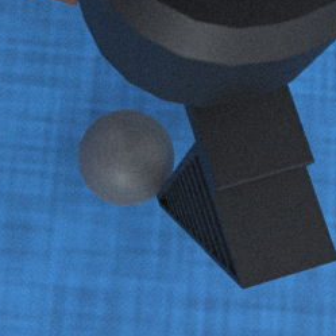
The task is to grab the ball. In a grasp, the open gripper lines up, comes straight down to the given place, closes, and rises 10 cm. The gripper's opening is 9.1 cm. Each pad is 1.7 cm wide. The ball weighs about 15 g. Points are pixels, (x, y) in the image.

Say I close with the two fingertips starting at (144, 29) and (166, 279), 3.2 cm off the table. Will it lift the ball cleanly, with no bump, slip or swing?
No
